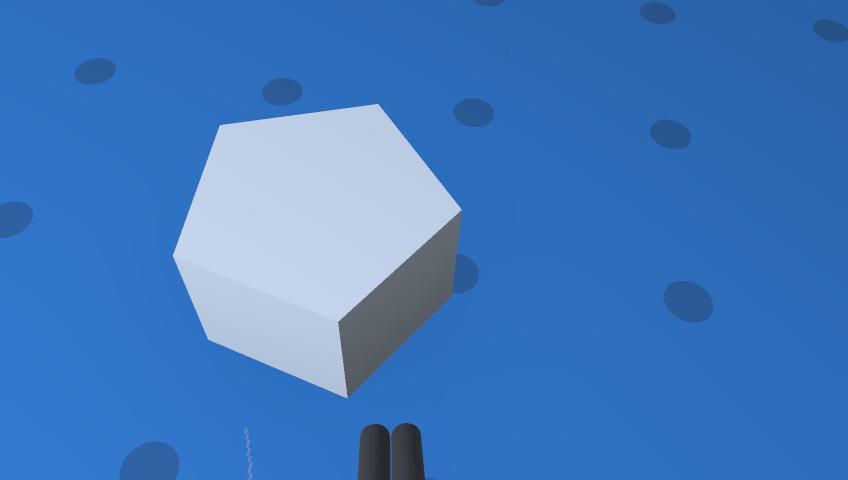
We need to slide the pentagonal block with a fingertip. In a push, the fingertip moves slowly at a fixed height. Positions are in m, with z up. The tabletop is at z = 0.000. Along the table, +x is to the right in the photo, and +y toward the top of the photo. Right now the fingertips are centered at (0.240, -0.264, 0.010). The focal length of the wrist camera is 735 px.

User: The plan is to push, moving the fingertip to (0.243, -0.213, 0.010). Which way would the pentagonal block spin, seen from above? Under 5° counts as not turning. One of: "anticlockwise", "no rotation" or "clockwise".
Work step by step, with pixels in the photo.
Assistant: The push goes from (391, 469) to (406, 260).
In the photo, it goes mostly up.
The center of mass is at (321, 244). Projected to the push's height, it's at (324, 260).
The push's line passes right of the center of mass.
Pushing up, right of the center of mass, turns it counterclockwise.
Answer: anticlockwise
